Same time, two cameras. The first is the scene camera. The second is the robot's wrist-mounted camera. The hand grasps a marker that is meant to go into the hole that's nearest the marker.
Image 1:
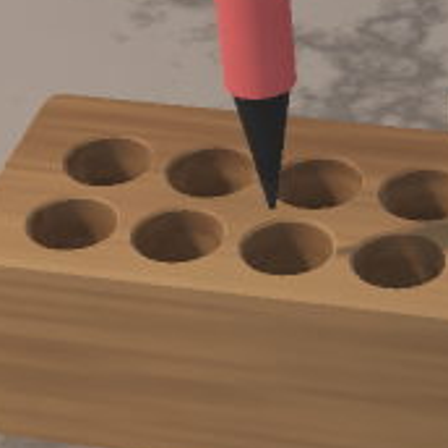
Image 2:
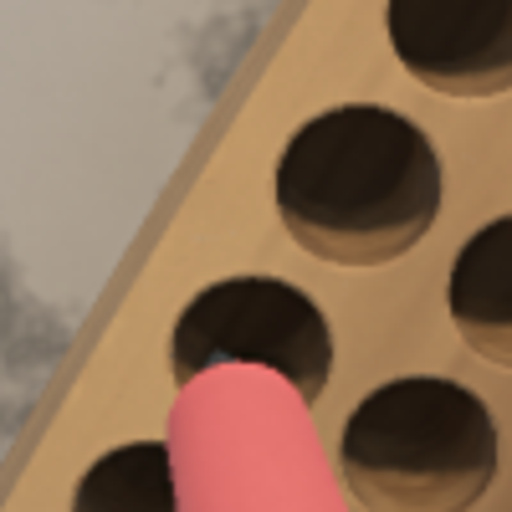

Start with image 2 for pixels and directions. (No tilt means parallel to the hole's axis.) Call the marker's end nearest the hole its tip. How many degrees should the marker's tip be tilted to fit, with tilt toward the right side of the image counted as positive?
5°

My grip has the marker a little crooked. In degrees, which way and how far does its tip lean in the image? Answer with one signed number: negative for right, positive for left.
5°

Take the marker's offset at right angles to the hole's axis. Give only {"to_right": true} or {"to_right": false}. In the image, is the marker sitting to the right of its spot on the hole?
{"to_right": false}

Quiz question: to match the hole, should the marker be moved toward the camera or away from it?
Away from it
